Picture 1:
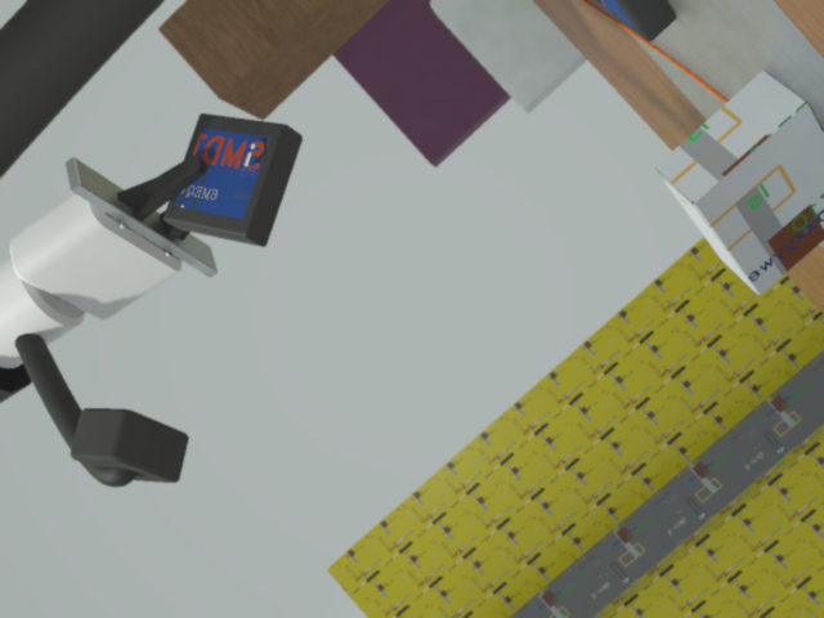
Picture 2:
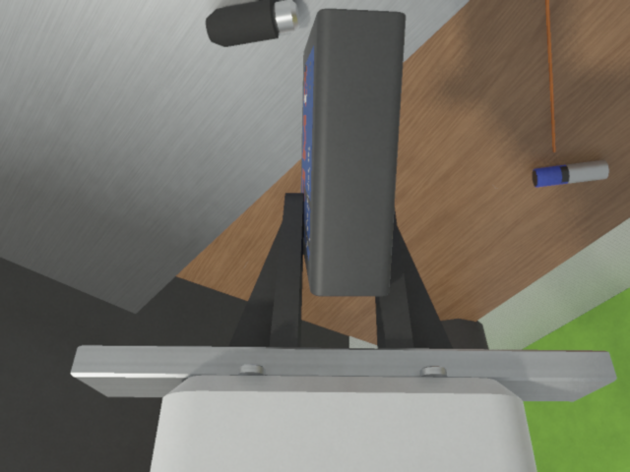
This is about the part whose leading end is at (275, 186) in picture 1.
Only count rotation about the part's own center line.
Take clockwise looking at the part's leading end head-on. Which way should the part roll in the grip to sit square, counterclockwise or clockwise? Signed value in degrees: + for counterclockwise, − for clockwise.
-5
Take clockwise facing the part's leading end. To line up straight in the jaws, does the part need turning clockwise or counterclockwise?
clockwise
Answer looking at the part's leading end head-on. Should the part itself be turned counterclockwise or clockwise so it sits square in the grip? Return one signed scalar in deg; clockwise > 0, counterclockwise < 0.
5
